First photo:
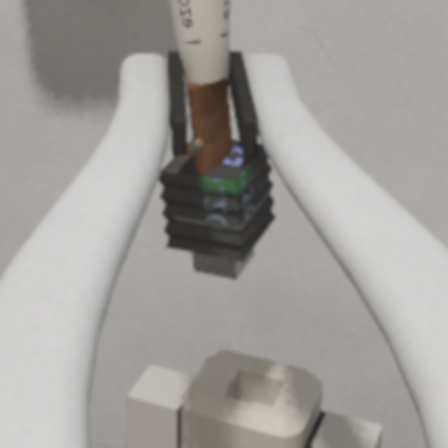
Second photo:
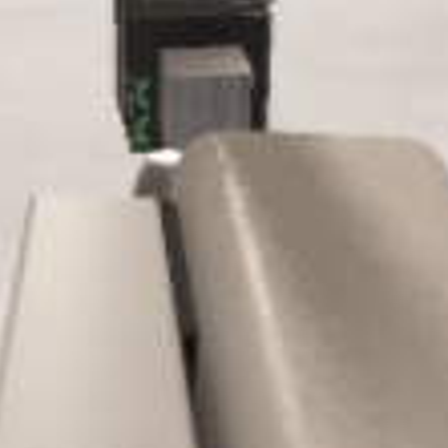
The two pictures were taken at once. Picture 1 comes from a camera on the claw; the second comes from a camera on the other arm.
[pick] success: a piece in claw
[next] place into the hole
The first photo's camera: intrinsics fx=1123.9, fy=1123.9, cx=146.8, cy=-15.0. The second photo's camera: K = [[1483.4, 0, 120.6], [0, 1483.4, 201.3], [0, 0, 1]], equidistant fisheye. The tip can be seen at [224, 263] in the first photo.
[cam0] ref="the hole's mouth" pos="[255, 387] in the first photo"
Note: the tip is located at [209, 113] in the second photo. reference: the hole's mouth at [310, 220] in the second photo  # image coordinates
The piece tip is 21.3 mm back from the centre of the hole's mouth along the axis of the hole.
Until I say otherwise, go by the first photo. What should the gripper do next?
Tilt the piece's rear end 5.6° to the right and 3.4° away from the viewer, pivoting on its tip. Roll it 4.1° anticlockwise, as seen from its rear end. Shift the piece 5.4 mm to the right and 1.7 mm toward the viewer. Then push it straight in.

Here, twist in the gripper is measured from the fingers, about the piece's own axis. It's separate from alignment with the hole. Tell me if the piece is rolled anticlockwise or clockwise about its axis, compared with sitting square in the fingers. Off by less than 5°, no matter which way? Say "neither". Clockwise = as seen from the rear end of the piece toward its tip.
clockwise
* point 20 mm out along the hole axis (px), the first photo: [258, 278]
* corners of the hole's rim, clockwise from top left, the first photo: [239, 367], [285, 379], [270, 407], [223, 394]
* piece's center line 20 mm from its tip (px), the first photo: [214, 152]
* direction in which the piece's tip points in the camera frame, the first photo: [0.10, 0.94, 0.32]
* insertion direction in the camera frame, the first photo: [0.00, 0.96, 0.27]
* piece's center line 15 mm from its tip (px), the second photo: [184, 44]
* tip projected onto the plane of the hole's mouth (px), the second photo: [237, 216]
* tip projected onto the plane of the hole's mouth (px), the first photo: [222, 378]
